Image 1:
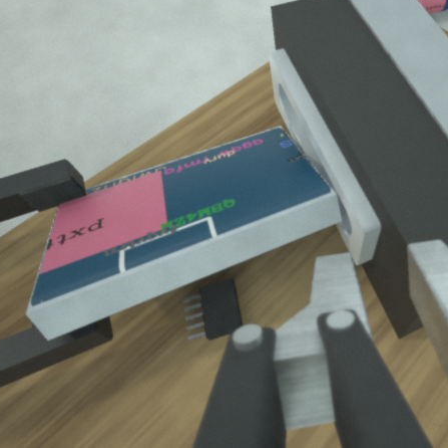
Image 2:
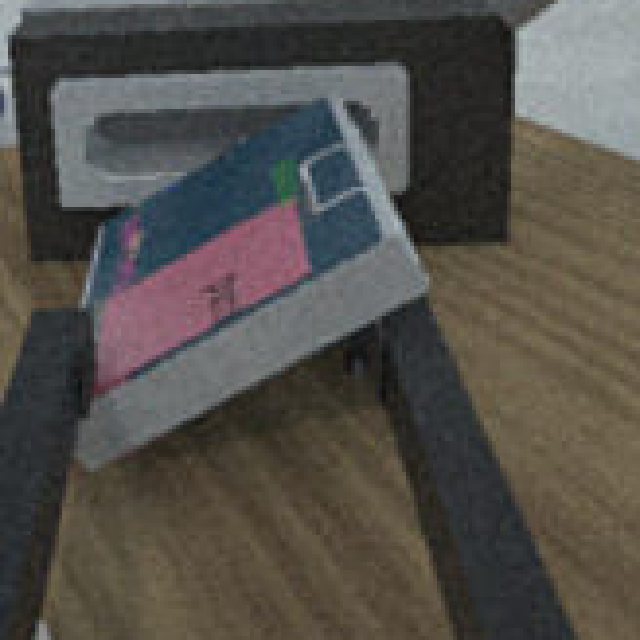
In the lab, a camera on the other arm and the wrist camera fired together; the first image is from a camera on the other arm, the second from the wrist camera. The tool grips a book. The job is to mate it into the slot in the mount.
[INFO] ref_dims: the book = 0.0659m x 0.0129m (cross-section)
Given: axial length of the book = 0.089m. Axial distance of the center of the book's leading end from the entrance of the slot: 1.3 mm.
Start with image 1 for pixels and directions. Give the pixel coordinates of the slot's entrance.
(310, 154)
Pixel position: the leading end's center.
(306, 166)
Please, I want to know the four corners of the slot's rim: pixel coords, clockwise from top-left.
(276, 76), (352, 222), (349, 241), (279, 103)
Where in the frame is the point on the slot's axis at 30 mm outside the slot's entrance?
(231, 182)
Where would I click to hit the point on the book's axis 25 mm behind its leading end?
(244, 188)
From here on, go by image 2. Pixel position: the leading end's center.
(225, 180)
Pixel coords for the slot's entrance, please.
(230, 140)
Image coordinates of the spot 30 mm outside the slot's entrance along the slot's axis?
(233, 181)
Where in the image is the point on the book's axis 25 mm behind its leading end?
(227, 218)
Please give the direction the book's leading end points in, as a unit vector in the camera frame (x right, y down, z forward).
[0.02, -0.33, 0.94]
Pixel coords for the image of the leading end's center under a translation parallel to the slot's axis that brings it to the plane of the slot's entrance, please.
(225, 179)
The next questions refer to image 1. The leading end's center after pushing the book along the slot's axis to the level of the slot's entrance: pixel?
(309, 165)
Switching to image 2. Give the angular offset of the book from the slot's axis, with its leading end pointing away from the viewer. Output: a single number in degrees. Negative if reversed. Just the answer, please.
0
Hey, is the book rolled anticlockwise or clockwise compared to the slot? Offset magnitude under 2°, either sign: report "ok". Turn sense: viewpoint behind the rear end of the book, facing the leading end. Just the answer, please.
anticlockwise
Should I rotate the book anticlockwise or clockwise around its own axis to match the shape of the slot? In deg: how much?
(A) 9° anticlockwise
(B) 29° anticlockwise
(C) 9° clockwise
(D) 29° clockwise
D
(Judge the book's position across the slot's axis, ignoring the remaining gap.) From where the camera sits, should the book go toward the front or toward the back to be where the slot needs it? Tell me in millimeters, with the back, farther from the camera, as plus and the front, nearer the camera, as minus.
-10 mm
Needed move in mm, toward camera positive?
10 mm
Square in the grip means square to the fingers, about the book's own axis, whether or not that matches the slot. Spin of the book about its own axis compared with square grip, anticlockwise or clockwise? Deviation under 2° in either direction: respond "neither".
anticlockwise
